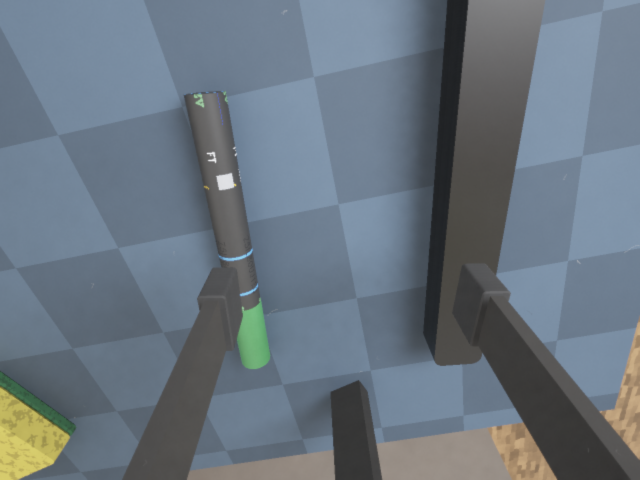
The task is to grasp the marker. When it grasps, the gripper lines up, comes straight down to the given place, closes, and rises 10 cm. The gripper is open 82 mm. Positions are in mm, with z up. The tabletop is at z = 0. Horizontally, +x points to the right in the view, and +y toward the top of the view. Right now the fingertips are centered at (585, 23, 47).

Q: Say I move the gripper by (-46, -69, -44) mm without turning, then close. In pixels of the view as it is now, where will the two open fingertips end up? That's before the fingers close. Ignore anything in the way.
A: (186, 347) and (328, 345)

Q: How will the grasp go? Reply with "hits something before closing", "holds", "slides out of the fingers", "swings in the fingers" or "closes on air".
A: holds
